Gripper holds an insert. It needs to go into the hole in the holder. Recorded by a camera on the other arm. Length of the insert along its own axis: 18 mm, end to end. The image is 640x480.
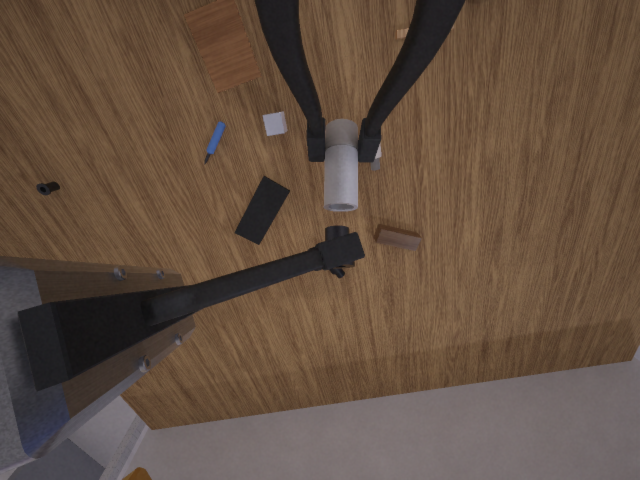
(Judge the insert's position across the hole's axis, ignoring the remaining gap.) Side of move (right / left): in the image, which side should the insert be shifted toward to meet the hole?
Right

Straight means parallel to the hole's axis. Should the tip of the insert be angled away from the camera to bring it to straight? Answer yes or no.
no
